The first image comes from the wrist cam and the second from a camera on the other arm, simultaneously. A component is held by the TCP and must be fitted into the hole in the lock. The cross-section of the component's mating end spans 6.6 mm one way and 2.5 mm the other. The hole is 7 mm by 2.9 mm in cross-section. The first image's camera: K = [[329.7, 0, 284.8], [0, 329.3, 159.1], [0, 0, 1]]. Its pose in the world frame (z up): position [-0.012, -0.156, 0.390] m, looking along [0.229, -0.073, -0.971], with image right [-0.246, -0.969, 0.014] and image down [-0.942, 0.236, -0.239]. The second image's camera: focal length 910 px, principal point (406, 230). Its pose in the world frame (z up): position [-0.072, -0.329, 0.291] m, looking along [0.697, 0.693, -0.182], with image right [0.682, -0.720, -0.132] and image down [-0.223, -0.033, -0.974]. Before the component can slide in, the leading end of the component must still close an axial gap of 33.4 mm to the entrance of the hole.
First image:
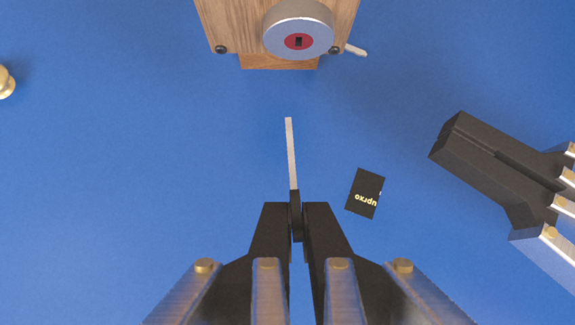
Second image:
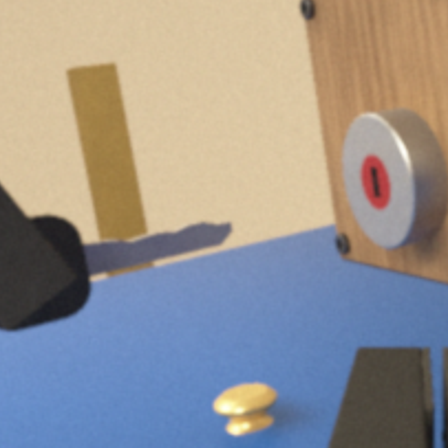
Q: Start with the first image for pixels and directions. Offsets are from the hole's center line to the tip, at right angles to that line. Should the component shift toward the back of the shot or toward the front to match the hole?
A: Toward the front
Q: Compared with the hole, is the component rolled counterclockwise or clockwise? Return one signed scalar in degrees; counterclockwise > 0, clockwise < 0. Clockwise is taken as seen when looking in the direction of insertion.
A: 1
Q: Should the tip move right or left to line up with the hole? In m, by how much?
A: Right, 0.0046 m
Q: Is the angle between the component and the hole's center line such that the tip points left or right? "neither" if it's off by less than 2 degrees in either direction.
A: Left
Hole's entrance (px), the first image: (298, 41)
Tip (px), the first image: (288, 118)
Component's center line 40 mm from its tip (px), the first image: (295, 216)
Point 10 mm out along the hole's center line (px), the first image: (298, 62)
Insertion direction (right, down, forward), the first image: [0.00, -0.97, 0.24]
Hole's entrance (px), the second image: (375, 182)
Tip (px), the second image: (229, 226)
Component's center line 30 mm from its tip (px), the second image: (85, 259)
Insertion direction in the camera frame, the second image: [0.84, -0.21, 0.50]
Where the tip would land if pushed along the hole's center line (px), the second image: (367, 195)
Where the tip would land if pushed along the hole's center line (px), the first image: (287, 46)
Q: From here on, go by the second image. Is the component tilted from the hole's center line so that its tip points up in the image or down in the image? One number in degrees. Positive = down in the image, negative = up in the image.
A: -1
